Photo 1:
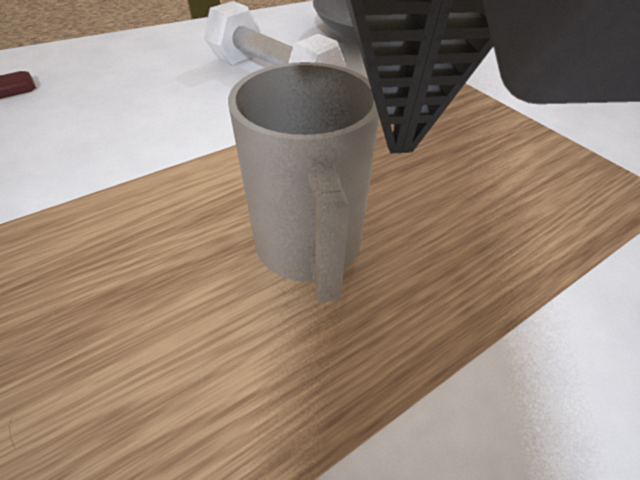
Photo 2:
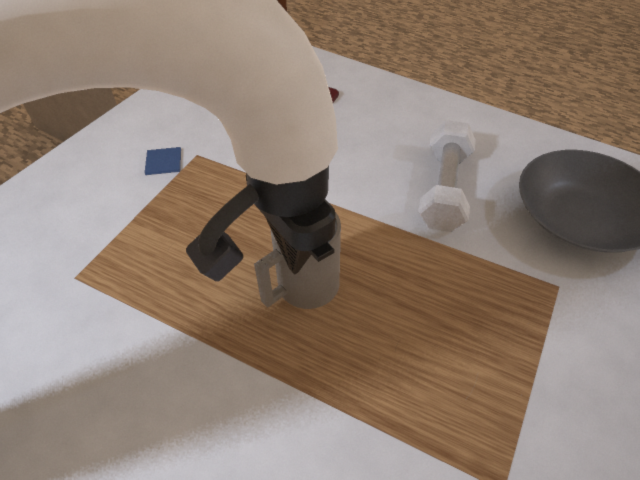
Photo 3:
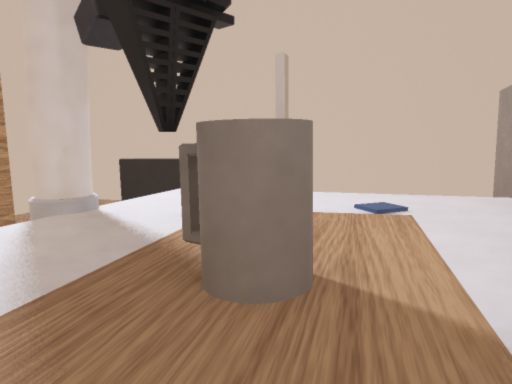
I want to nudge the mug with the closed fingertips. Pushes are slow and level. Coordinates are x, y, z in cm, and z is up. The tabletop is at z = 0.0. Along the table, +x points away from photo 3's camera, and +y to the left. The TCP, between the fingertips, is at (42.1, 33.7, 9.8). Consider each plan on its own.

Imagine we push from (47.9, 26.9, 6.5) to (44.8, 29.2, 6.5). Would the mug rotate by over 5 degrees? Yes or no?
Yes

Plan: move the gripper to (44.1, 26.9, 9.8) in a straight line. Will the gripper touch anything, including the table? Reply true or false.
true
